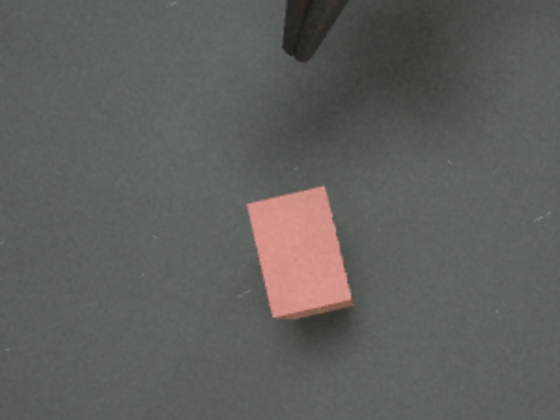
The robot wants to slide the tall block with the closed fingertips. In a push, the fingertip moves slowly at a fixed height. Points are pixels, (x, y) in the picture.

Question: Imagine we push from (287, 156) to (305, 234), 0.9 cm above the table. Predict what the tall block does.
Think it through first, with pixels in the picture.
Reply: In the picture, it goes mostly down.
The center of mass is at (307, 261). Projected to the push's height, it's at (312, 267).
The push's line passes through the center of mass.
Pushing down, through the center of mass, slides it with almost no turn.
Answer: It slides along with almost no turn.
